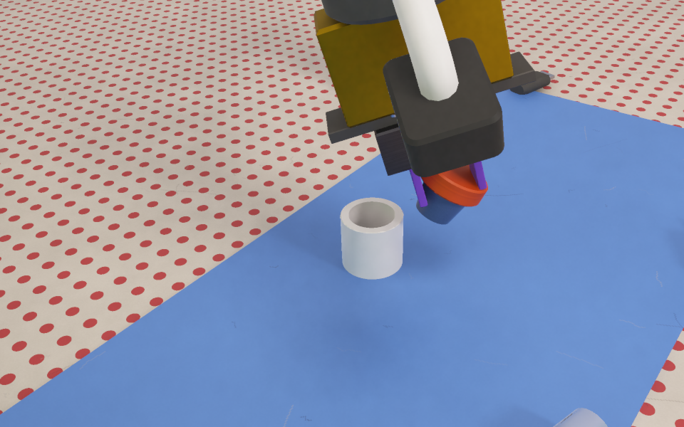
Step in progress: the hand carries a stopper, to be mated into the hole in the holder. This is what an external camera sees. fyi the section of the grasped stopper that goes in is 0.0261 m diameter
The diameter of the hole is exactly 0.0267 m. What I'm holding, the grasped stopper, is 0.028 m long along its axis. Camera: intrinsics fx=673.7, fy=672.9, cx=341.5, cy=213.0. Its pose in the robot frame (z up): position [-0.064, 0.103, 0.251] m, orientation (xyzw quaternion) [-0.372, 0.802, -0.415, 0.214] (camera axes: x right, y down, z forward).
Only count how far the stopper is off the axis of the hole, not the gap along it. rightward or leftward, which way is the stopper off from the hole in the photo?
rightward
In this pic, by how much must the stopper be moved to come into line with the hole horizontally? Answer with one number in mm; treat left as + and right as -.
+33.9 mm
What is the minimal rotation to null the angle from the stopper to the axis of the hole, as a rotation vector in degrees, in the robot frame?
[-22, 15, 0]
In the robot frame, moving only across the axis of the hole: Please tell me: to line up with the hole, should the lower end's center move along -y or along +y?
+y
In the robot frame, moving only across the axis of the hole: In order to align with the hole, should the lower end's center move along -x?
no
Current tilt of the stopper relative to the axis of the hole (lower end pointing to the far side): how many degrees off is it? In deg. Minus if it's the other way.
-5
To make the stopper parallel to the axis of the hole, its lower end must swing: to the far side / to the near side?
far side
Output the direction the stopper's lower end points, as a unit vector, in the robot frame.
[0.25, 0.37, -0.90]
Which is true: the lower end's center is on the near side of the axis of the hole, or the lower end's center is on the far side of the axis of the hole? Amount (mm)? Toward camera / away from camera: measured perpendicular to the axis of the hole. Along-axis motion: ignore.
near side, 10.1 mm
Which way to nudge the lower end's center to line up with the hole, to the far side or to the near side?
far side
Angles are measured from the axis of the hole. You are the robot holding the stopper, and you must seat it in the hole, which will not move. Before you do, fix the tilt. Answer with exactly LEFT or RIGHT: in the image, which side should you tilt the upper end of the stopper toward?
LEFT
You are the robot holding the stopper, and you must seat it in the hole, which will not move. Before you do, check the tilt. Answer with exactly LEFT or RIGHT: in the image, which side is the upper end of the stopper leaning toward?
RIGHT
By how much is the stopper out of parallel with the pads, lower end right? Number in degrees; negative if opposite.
-42
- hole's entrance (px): [371, 214]
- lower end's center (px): [432, 212]
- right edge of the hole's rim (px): [395, 214]
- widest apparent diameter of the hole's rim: 47 px
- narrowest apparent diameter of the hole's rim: 26 px
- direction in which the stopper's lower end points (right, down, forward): [-0.41, 0.78, 0.48]
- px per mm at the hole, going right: 1.8
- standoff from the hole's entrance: 9.0 mm
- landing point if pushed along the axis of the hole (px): [432, 225]
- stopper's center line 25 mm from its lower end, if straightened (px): [434, 173]
